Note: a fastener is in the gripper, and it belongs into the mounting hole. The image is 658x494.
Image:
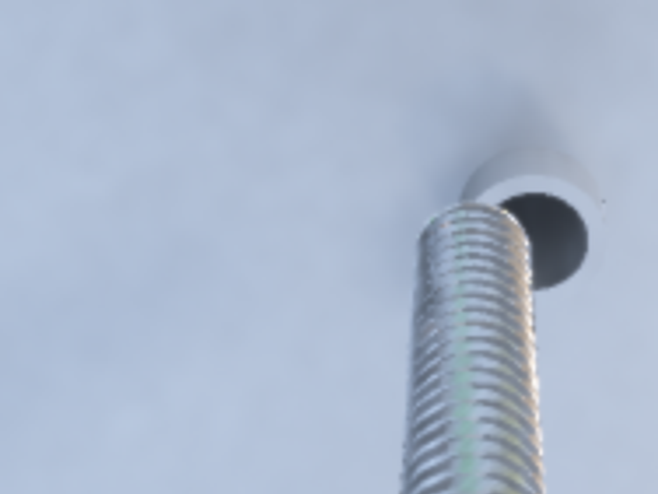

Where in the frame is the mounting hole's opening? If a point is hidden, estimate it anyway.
(533, 242)

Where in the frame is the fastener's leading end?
(472, 250)

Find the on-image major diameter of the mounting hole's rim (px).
111 px

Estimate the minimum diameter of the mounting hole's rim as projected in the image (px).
97 px

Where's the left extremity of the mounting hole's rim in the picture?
(477, 244)

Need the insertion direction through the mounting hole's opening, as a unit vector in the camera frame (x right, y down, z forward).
[0.00, -0.42, 0.91]

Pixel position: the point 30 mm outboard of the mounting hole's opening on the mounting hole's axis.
(548, 481)

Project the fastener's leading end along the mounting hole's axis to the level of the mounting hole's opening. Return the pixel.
(472, 177)

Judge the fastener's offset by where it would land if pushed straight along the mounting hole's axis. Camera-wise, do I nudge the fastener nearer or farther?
farther

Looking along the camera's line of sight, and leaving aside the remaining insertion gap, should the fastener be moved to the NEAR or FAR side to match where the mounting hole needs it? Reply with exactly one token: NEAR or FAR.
FAR
